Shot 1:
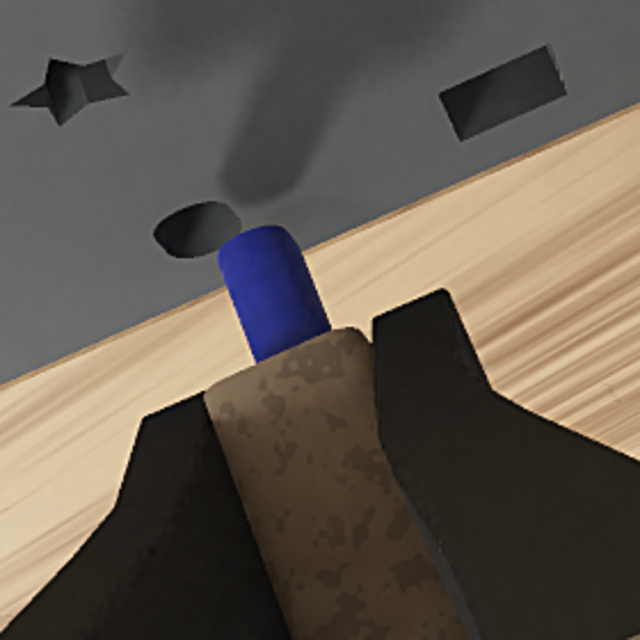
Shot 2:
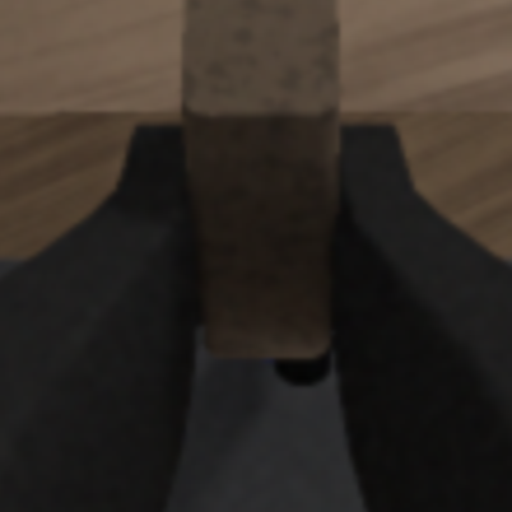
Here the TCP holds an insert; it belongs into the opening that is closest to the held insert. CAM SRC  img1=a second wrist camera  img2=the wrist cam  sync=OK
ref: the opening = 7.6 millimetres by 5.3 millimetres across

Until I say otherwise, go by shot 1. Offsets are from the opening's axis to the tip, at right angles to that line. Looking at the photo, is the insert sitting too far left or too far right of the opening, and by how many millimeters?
Too far right, 3.1 mm
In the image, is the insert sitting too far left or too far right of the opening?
Right
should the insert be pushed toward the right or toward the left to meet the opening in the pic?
toward the left
